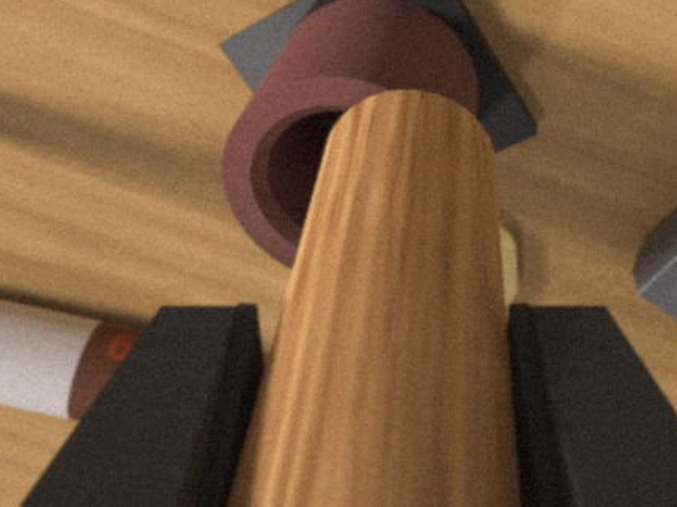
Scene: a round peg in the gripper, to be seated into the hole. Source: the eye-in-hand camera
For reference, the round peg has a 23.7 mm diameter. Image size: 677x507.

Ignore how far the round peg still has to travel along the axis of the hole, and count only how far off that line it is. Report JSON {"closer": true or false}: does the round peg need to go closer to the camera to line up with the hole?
{"closer": false}
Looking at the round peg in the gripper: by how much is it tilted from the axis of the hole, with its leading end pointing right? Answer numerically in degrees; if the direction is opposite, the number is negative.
-4
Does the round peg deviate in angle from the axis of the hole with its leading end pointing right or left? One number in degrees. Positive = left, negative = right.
4
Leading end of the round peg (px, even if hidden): (410, 156)
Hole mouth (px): (341, 188)
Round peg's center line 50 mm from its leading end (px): (378, 478)
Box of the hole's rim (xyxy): [263, 117, 421, 253]
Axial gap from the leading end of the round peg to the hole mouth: 0.09 cm
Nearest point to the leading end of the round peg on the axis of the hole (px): (340, 191)
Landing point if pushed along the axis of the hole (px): (411, 153)
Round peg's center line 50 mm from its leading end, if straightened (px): (335, 473)
